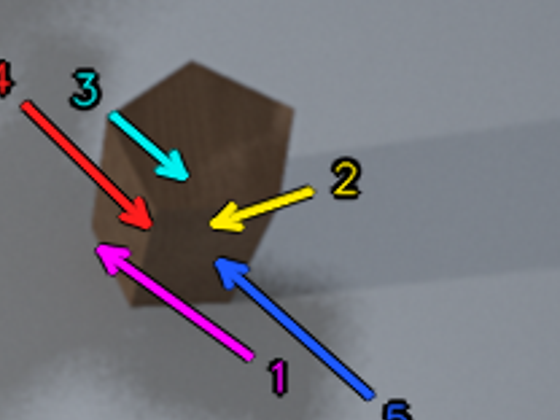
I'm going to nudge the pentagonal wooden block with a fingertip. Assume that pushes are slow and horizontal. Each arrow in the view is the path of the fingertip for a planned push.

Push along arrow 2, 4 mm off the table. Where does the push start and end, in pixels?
From (309, 191) to (215, 223)

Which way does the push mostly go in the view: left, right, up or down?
left

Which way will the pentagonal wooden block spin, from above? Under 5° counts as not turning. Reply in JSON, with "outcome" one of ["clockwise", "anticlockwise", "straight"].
{"outcome": "straight"}
